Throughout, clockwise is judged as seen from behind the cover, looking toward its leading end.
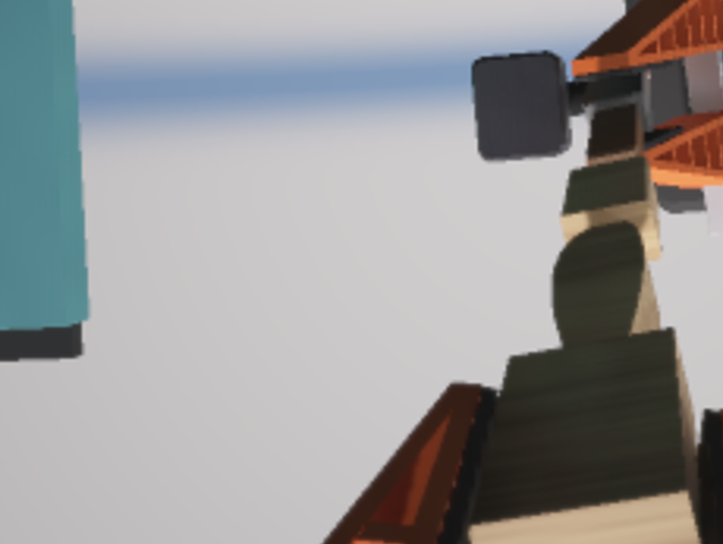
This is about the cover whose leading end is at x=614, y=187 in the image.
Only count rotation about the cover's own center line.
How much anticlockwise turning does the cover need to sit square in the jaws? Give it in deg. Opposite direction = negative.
-18
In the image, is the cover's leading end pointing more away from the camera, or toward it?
Away
